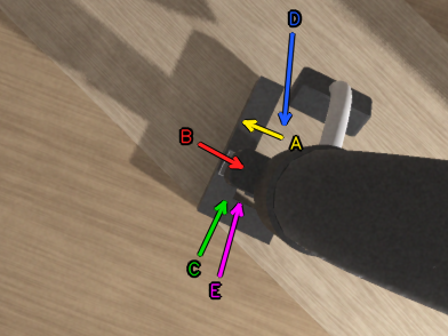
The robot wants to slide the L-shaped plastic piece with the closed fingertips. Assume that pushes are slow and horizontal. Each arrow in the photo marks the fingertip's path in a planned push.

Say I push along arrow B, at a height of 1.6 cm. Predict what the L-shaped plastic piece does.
It slides along with almost no turn.

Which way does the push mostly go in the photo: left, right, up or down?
right

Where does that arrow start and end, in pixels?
From [199, 144] to [241, 166]
